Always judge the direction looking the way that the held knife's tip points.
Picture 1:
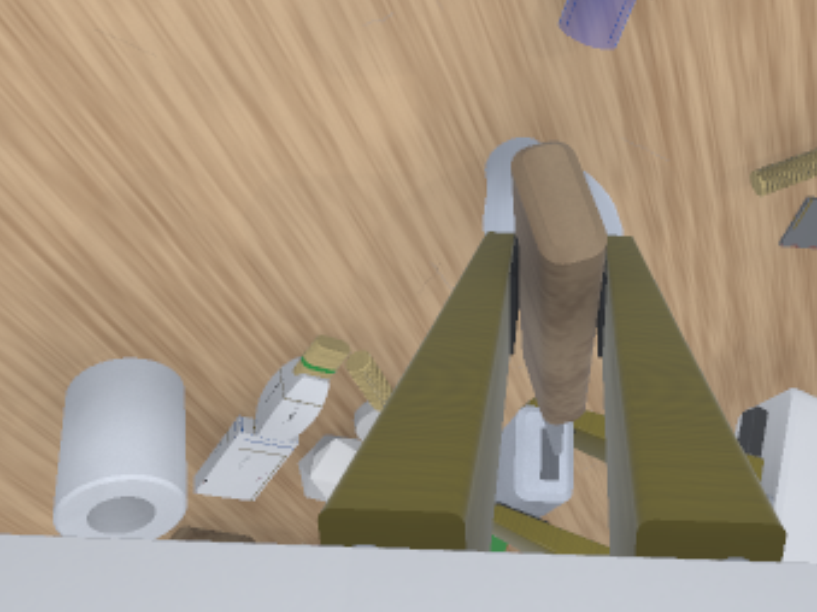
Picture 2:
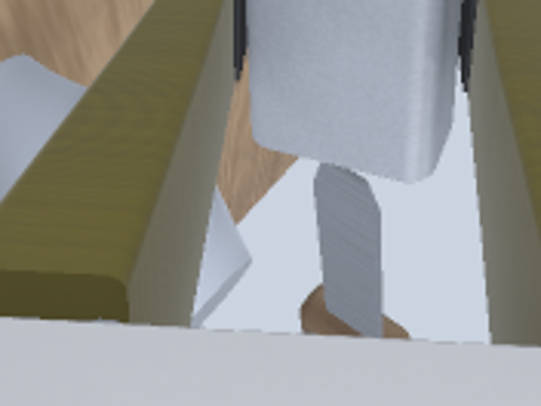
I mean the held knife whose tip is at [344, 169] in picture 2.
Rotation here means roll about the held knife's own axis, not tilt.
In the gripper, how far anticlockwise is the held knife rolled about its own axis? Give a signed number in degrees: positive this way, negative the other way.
+19
